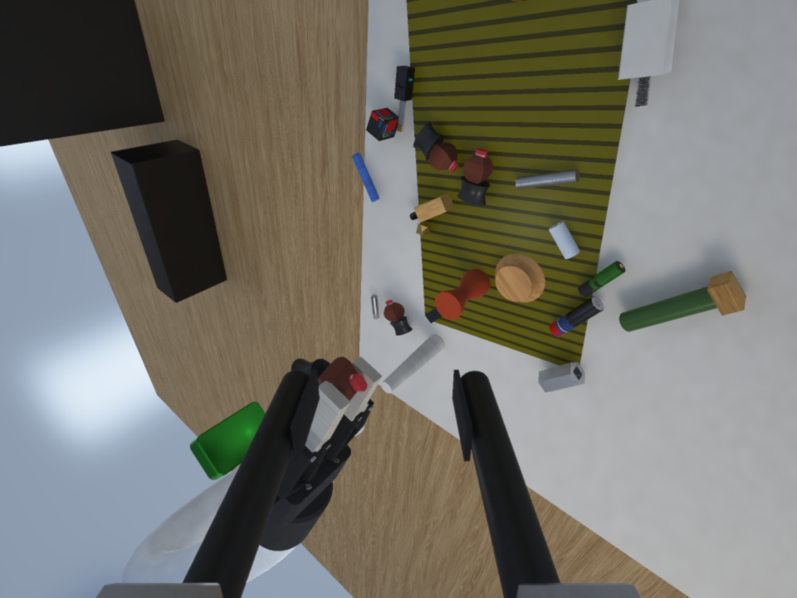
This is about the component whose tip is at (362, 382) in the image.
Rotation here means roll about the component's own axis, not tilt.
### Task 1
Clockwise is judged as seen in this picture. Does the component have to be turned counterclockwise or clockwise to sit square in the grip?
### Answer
clockwise
